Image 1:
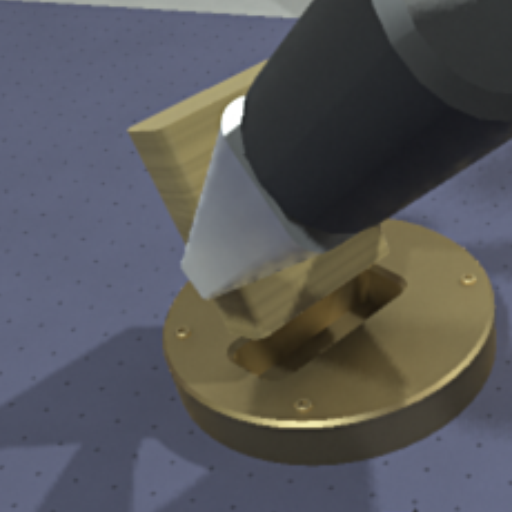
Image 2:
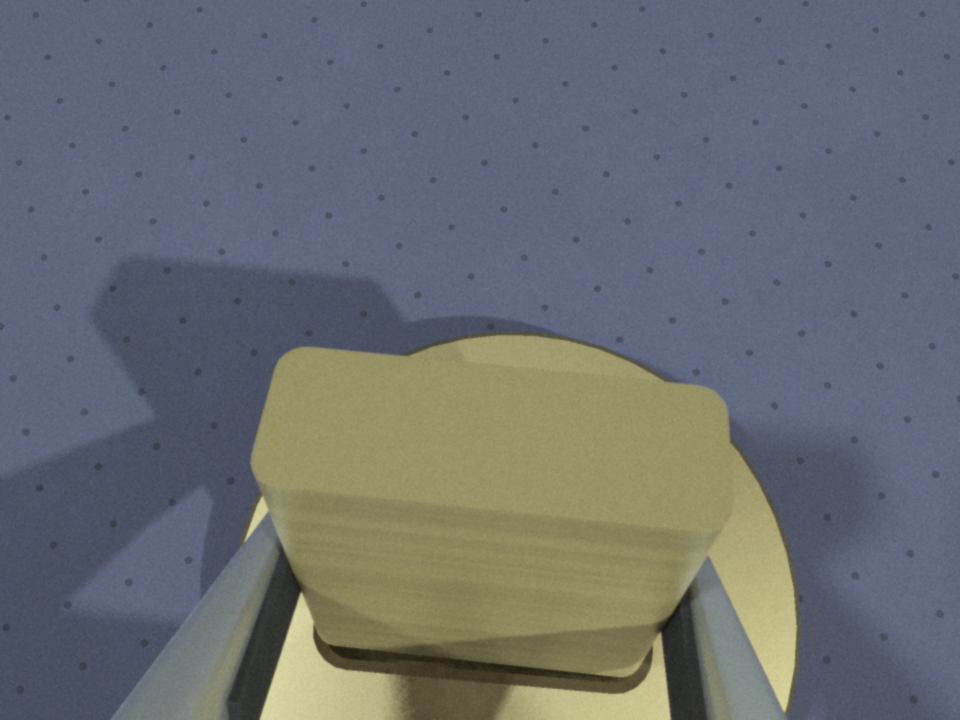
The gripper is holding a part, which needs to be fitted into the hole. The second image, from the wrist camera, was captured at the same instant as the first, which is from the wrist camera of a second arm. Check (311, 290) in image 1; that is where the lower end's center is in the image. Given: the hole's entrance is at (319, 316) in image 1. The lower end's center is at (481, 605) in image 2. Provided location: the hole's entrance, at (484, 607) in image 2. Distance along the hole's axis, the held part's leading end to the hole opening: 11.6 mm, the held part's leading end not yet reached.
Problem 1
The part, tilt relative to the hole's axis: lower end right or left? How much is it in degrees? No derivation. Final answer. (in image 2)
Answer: left, 2°

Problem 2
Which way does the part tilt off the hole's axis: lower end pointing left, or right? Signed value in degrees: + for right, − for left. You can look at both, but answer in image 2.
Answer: -2

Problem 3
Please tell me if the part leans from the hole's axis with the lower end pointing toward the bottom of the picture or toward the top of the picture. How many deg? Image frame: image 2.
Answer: down, 18°

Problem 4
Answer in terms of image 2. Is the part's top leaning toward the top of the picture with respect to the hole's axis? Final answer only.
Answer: yes

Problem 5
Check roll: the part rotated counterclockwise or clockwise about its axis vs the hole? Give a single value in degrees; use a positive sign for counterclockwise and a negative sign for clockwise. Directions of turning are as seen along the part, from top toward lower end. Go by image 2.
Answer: -1

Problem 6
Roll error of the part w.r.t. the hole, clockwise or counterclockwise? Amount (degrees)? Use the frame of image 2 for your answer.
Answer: clockwise, 1°

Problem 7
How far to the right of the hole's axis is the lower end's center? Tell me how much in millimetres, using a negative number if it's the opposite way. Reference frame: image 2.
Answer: -0.6

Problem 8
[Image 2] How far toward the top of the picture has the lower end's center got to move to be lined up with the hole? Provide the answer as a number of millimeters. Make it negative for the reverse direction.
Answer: -0.3

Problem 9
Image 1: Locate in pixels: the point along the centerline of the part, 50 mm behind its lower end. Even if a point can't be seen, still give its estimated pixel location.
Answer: (247, 142)

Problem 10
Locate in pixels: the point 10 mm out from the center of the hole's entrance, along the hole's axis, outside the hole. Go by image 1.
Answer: (314, 293)

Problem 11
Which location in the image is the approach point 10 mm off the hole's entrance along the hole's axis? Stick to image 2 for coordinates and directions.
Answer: (484, 606)

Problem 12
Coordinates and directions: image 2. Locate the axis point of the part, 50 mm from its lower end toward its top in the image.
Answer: (490, 488)

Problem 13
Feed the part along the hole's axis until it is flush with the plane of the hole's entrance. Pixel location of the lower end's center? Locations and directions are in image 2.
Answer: (481, 605)

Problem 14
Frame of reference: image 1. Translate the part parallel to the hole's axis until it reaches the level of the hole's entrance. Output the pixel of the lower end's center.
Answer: (318, 317)
